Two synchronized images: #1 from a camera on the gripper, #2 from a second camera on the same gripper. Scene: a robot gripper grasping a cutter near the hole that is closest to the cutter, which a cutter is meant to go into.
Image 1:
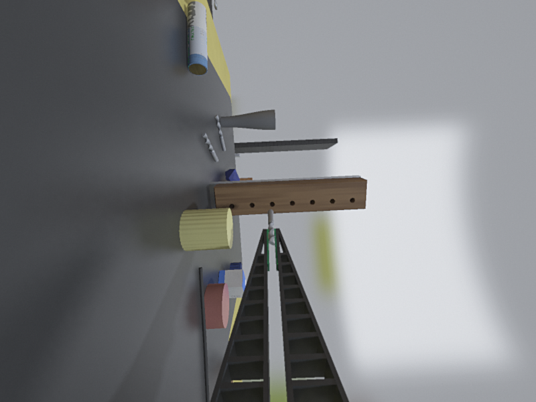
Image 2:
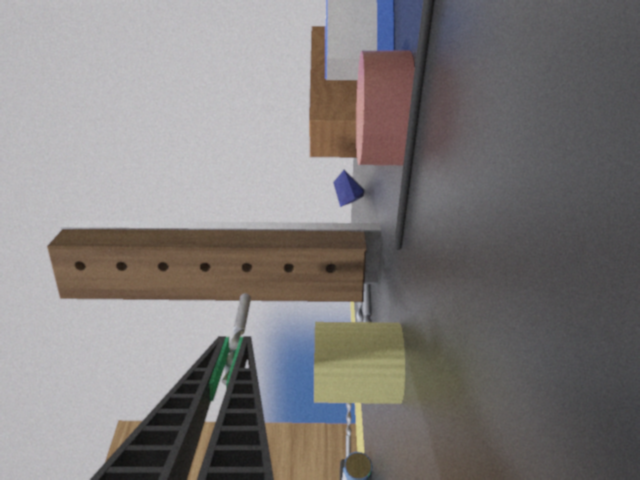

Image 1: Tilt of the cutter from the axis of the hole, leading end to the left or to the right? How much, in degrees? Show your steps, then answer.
Leading end at [270, 211]
50 mm back along its center line: [271, 240]
If it were straight, that would be at [273, 235]
The difference has a component of 2.1 px to the left
At about 1.64 px/mm, that's 2.1 / 1.64 = 1.3 mm
Its tail end leans asin(1.3 / 50) = 1° that way, so its leading end points to the right
Final answer: Right, 1°
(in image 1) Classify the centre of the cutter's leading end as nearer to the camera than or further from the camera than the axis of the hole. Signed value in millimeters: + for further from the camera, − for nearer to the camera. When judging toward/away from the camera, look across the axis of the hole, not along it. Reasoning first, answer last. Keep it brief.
Image 1: leading end at [270, 211], hole at [272, 204]
Image 2: leading end at [245, 297], hole at [247, 267]
Let g be the gap along the axis, d the offset away from image 1's camera, and s the offset to the right in image 1
s ≈ -2.2 mm
In image 1 it looks 5.7 mm out along the axis: 0.26 g + 0.96 d + 0.02 s = 5.7
In image 2 it looks 11.7 mm out along the axis: 0.53 g - 0.8 d + 0.28 s = 11.7
Solving: g = 22.9 mm, d = -0.2 mm
Final answer: -0.2
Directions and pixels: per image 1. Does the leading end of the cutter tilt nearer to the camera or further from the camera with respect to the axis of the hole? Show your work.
If it were straight, the cutter would be seen about 17° from end-on
It's seen about 21° from end-on
Its tail end leans 21 - 17 = 4° further from the camera, so its leading end points nearer to the camera
Final answer: Nearer
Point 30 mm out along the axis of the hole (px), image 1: [273, 214]
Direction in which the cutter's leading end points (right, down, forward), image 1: [-0.01, -0.31, 0.95]
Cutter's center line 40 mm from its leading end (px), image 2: [233, 358]
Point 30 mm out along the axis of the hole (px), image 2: [237, 307]
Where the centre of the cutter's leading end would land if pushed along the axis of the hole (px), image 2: [252, 268]
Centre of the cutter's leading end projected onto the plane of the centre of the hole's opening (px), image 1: [269, 204]
